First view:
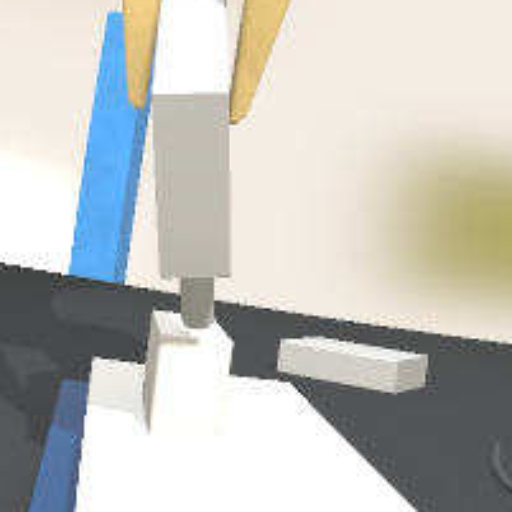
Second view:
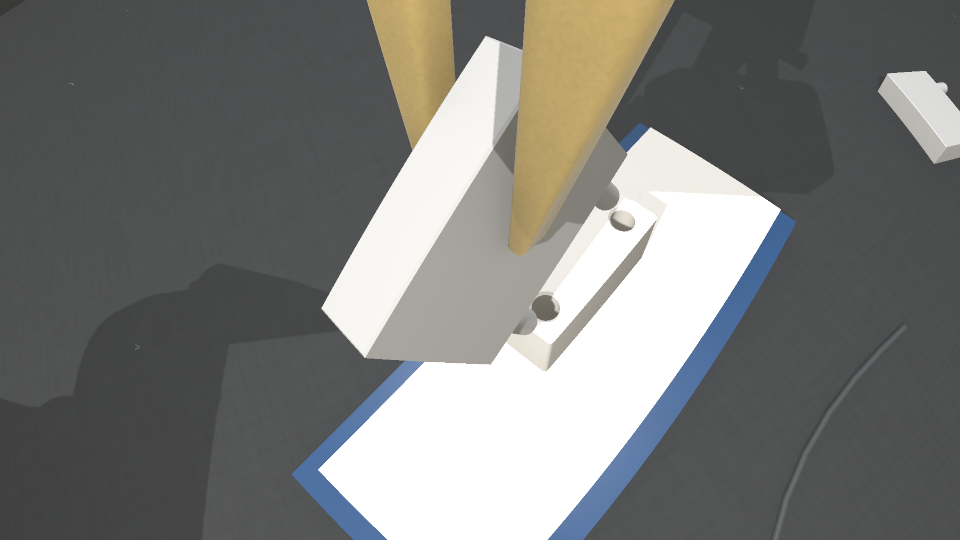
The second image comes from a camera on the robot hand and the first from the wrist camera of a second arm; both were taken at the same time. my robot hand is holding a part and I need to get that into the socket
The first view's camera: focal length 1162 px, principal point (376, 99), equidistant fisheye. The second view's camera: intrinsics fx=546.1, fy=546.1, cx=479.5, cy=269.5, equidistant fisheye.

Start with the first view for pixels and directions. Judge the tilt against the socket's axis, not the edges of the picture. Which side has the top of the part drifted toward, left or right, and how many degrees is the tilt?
Left, 8°
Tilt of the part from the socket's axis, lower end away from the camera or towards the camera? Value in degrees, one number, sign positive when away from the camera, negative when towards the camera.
+33
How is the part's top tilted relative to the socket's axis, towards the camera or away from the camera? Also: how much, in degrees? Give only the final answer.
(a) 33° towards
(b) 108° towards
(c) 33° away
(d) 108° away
a
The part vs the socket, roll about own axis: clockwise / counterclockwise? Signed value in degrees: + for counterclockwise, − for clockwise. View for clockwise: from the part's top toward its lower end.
-2
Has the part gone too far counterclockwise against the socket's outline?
No
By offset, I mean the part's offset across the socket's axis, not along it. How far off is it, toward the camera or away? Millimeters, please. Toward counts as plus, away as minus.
+9.9 mm
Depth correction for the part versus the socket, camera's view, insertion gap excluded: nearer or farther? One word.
farther
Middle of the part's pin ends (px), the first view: (197, 271)
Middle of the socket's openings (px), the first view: (189, 325)
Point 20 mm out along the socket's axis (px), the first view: (201, 232)
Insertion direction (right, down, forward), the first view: [-0.13, 0.98, -0.11]
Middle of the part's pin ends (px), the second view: (566, 260)
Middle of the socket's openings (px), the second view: (587, 260)
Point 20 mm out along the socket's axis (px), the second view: (598, 213)
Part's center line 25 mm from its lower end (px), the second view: (515, 235)
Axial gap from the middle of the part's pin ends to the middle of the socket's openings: 12.2 mm
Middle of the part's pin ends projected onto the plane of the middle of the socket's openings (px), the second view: (561, 286)
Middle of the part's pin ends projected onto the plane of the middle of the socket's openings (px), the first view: (189, 330)
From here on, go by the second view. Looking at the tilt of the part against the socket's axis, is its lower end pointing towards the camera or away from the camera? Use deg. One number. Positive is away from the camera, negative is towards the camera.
+25
